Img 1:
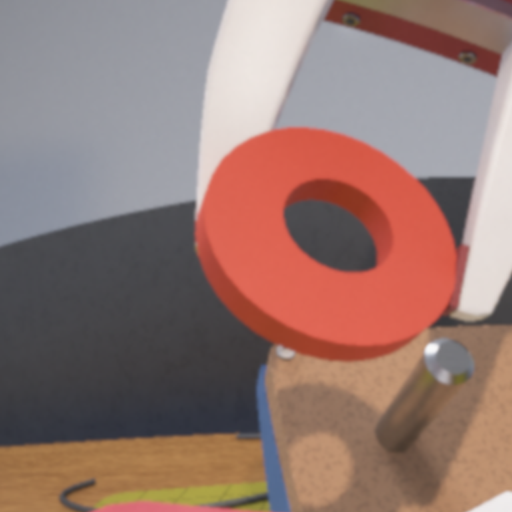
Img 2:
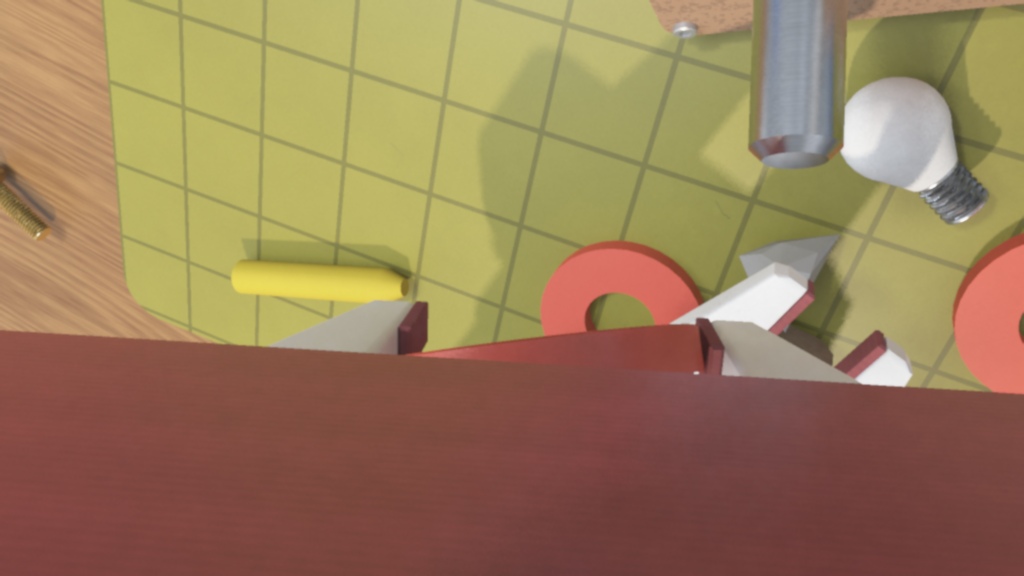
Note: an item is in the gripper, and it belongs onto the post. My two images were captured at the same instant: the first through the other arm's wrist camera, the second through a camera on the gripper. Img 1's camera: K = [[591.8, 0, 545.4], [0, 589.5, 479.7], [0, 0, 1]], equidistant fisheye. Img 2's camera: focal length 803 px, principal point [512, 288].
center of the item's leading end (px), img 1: [326, 244]
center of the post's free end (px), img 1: [453, 357]
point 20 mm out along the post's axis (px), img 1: [486, 314]
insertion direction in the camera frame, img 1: [-0.50, 0.32, 0.81]
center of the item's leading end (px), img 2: [521, 347]
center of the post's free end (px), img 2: [794, 160]
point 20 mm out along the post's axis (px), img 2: [791, 294]
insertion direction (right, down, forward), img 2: [0.06, -0.99, 0.10]
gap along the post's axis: 30.0 mm
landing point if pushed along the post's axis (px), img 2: [533, 150]
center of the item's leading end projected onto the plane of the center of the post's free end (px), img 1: [299, 326]
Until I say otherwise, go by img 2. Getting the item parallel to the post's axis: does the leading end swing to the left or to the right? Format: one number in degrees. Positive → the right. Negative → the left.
10
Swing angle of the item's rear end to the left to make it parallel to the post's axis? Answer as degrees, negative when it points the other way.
10
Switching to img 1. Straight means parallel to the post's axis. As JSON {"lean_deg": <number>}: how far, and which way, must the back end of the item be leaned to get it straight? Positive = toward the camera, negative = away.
{"lean_deg": 4}
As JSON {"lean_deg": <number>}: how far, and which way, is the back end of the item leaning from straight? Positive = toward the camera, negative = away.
{"lean_deg": -4}
